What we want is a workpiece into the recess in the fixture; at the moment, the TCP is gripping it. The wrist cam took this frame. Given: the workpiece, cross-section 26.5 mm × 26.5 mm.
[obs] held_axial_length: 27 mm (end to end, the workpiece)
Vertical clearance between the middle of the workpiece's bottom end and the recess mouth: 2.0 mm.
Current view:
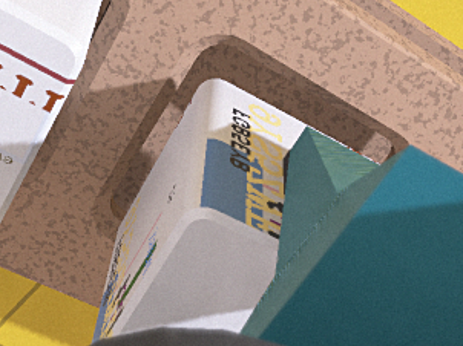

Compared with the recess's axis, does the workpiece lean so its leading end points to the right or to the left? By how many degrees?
right, 2 degrees
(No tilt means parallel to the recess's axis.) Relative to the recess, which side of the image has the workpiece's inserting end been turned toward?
Right
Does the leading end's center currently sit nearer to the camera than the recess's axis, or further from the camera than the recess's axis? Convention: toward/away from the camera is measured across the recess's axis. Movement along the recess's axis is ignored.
further
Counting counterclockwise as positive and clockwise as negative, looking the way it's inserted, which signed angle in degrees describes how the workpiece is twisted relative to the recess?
3°
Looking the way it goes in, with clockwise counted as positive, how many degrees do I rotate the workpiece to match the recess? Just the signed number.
+3
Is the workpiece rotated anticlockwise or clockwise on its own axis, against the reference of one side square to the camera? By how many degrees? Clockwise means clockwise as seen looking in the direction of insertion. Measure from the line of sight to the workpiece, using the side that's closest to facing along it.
clockwise, 29 degrees
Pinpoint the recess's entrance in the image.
(250, 190)
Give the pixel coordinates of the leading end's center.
(252, 205)
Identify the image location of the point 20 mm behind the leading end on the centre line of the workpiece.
(250, 308)
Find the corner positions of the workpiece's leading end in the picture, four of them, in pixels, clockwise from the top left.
(210, 76), (391, 174), (285, 308), (119, 235)
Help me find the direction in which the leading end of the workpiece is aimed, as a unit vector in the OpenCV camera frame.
[0.00, -0.65, 0.76]
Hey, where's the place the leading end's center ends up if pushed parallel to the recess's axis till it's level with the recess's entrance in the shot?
(251, 196)
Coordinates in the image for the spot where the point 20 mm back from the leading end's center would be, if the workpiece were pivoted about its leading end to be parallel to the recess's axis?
(258, 310)
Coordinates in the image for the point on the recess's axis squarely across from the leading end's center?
(251, 199)
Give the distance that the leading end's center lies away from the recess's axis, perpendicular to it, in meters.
0.001 m
